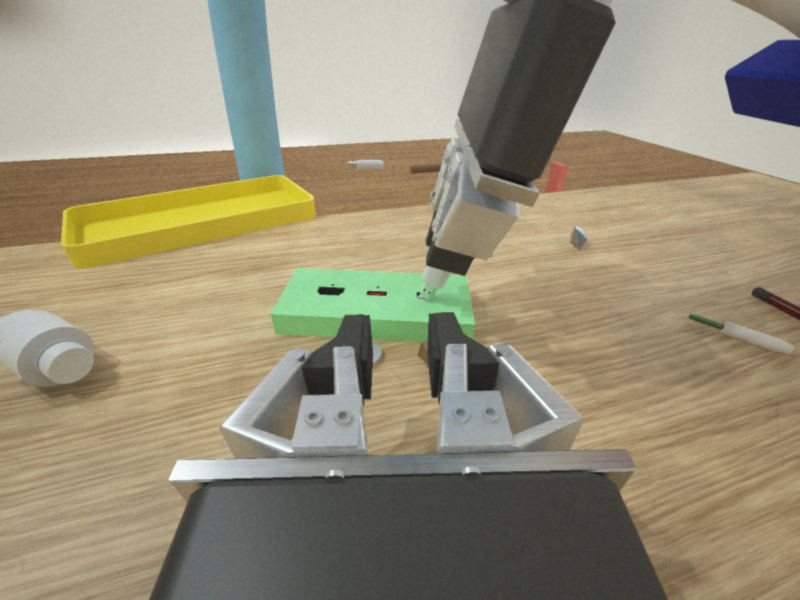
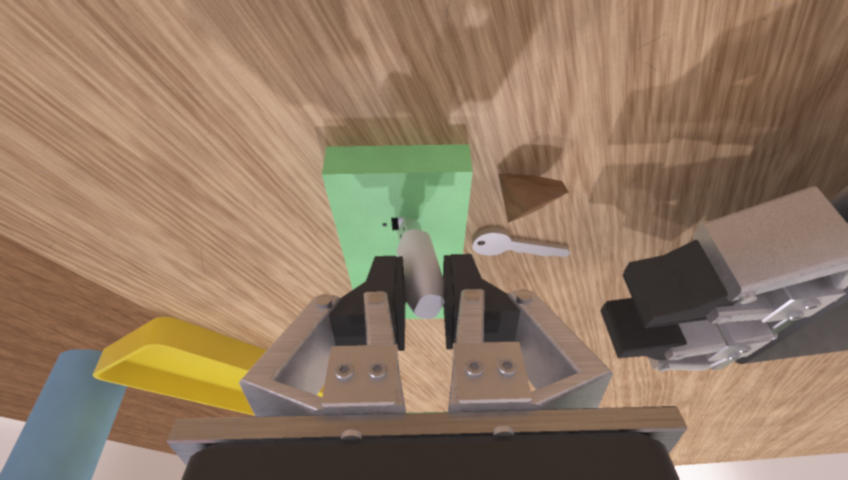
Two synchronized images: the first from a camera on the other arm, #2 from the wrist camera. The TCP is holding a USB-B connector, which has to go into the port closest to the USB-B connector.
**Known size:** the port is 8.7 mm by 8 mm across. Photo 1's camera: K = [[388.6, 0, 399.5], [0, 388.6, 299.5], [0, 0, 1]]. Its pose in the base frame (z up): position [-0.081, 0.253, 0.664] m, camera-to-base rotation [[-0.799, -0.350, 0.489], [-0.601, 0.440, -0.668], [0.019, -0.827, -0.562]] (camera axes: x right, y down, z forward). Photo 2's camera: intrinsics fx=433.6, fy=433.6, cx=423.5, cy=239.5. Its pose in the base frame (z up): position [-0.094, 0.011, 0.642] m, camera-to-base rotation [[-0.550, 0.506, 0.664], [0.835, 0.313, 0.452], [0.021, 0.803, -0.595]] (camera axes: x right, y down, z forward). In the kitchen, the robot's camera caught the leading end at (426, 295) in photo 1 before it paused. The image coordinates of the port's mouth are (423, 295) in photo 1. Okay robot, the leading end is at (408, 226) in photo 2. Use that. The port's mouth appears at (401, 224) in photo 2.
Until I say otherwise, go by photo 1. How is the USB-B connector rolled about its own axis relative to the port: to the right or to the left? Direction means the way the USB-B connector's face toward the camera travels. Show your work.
Across its leading end, its midline runs from (420, 291) to (431, 298)
Matched to the port, that would run from (420, 293) to (432, 296)
So it's rolled about 24° to the left
Answer: Left

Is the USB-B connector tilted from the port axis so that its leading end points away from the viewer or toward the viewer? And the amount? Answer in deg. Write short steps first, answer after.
Leading end at (426, 295)
20 mm back along its center line: (438, 271)
If it were straight, that would be at (428, 266)
The difference has a component of 2.4 px toward the viewer
At about 0.85 px/mm, that's 2.4 / 0.85 = 2.8 mm
Its tail end leans asin(2.8 / 20) = 8° that way, so its leading end points away from the viewer
Answer: 8 deg away

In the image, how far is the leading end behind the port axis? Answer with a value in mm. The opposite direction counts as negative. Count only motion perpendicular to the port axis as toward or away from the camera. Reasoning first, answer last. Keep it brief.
Photo 1: leading end at (426, 295), port at (423, 295)
Photo 2: leading end at (408, 226), port at (401, 224)
Let g be the gap along the axis, d the offset away from photo 1's camera, and s the offset to the right in photo 1
s ≈ 1.7 mm
In photo 1 it looks 0.5 mm out along the axis: 0.84 g + 0.55 d = 0.5
In photo 2 it looks 3.1 mm across the axis (right is positive): -1.0 d - 0.02 s = 3.1
Solving: g = 2.6 mm, d = -3.1 mm
Answer: -3.1

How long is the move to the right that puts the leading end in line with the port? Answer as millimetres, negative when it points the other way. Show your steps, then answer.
Leading end at (426, 295), port at (423, 295)
Gap along the axis ≈ 2.7 mm
Pushed straight in, it lands at (426, 298)
Its miss has a component of 2.8 px to the right
Scale that way ≈ 1.62 px/mm
Offset = 2.8 / 1.62 = 1.7 mm
Answer: -1.7

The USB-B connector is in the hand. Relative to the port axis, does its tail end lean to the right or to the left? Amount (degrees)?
17 deg right

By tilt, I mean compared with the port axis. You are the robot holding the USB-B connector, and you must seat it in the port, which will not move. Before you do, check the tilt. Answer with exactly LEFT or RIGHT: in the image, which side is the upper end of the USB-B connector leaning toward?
RIGHT
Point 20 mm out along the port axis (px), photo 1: (425, 267)
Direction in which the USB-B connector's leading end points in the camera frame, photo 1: [-0.30, 0.68, 0.67]
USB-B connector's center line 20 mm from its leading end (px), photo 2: (416, 256)
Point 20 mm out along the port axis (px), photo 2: (400, 264)
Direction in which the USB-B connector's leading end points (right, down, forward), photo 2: [-0.17, -0.58, 0.79]
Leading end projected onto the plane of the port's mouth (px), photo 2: (408, 221)

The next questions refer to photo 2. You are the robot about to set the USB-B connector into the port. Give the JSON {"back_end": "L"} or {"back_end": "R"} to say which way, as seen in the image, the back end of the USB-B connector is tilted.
{"back_end": "R"}
